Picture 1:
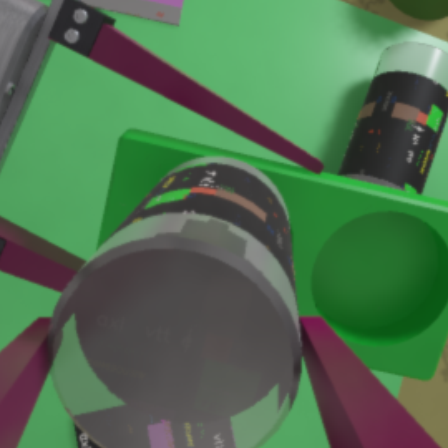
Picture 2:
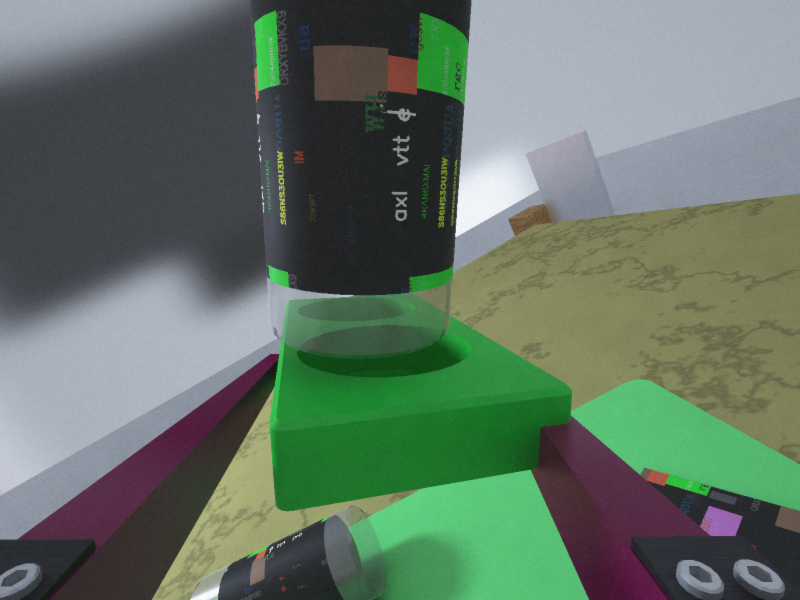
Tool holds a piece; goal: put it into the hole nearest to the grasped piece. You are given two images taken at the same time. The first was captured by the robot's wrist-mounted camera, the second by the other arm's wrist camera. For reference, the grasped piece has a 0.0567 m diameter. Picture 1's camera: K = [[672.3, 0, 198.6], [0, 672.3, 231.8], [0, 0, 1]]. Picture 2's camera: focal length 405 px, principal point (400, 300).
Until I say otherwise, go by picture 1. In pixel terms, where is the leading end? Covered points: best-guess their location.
(216, 228)
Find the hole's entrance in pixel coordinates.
(220, 244)
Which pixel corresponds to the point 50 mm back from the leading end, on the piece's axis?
(203, 267)
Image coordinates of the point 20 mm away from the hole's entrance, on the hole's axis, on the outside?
(222, 259)
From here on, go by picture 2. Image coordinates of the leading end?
(361, 325)
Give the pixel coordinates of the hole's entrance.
(384, 345)
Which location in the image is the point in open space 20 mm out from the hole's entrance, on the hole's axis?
(383, 288)
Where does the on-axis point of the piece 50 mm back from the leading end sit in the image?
(362, 163)
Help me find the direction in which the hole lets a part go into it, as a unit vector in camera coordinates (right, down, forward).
[0.01, 0.98, 0.18]
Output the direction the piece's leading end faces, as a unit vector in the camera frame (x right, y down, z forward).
[-0.03, 0.96, 0.28]
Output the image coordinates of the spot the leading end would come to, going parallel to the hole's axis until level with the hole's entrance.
(362, 351)
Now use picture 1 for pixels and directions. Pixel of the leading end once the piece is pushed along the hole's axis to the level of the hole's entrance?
(215, 222)
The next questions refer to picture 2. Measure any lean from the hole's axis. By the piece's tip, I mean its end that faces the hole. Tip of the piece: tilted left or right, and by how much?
Left by 2°
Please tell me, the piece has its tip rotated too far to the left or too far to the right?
Too far to the left.
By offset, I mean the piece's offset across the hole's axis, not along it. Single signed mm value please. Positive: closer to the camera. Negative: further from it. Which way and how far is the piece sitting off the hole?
5.6
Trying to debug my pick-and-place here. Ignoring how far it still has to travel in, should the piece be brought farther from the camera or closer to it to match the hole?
Farther
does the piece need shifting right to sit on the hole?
yes
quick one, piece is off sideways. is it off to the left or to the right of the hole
to the left
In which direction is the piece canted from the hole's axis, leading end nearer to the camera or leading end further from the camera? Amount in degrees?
Further, 6°
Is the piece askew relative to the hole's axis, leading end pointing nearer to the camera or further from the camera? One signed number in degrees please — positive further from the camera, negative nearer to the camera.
6
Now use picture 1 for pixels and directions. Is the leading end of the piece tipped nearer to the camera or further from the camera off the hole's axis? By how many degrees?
Further, 1°
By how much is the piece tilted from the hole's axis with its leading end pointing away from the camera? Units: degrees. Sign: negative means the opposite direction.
1
